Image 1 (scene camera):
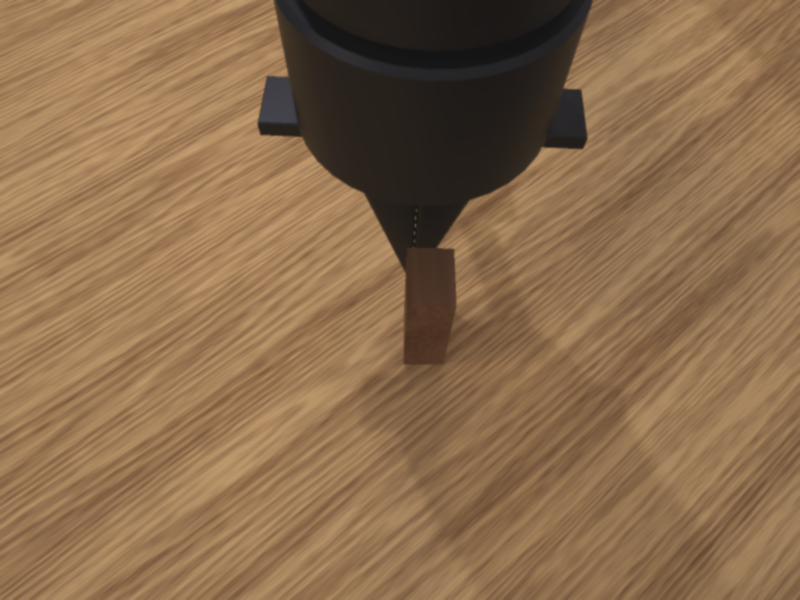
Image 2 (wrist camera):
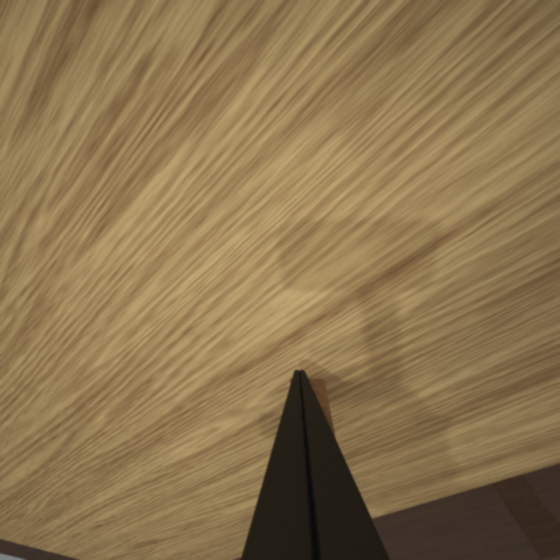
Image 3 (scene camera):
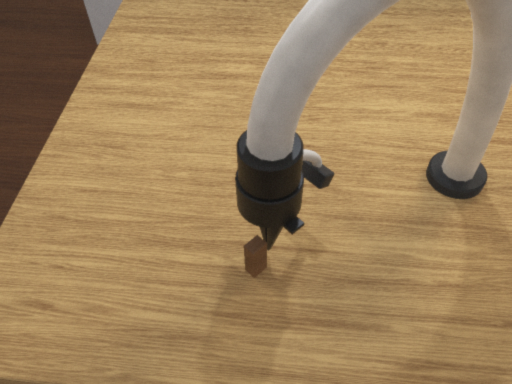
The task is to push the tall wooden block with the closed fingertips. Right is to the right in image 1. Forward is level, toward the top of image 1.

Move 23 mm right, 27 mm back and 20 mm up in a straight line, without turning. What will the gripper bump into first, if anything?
The tall wooden block
